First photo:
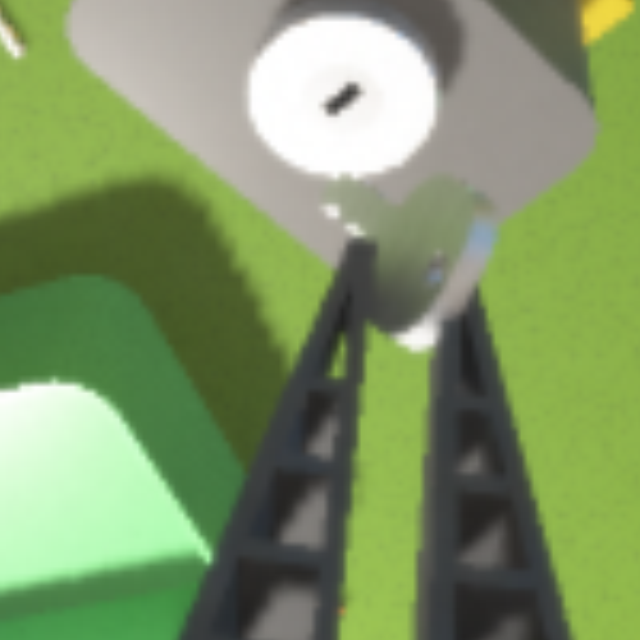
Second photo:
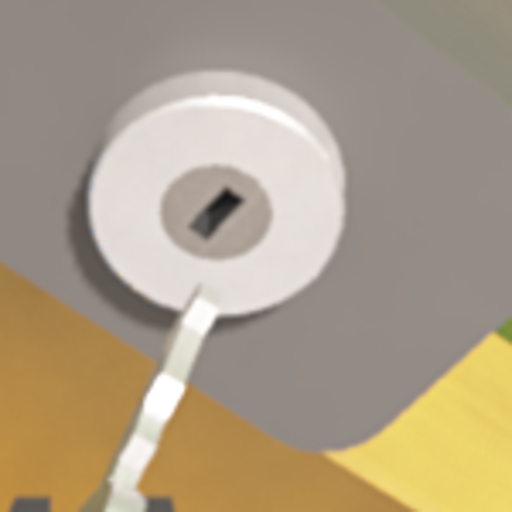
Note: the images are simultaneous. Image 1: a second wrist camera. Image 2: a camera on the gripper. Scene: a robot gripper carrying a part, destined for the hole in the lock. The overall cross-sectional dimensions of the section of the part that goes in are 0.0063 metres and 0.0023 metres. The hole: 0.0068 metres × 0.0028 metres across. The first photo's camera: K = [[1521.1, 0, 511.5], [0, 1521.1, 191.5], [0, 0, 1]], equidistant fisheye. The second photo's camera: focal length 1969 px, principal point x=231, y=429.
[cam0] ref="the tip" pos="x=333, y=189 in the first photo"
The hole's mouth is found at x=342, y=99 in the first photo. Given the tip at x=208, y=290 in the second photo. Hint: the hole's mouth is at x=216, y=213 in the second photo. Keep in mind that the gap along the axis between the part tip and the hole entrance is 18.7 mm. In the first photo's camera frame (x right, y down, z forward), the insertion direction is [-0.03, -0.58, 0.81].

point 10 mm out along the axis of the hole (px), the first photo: x=337, y=137
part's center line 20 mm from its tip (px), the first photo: x=384, y=227
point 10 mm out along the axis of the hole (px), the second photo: x=213, y=264
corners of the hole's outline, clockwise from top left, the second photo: x=225, y=185, x=245, y=199, x=206, y=240, x=186, y=226
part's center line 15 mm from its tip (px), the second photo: x=151, y=414
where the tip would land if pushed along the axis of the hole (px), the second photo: x=213, y=191
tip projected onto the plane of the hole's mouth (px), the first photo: x=341, y=115
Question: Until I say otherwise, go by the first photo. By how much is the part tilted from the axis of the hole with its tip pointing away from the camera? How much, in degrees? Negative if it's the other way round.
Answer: 23
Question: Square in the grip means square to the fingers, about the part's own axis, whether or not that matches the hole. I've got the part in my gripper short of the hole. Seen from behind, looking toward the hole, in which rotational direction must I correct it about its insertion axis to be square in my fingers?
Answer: Counter-clockwise
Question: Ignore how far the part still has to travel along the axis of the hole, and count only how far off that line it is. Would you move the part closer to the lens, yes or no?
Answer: Yes
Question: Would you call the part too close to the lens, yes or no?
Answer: No
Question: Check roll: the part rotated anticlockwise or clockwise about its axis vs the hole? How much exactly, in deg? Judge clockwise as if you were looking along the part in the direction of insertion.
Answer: 11 degrees anticlockwise
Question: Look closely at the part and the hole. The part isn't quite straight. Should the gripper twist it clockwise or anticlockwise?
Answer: clockwise
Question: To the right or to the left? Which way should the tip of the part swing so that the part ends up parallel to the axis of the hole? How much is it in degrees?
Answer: 20 degrees right
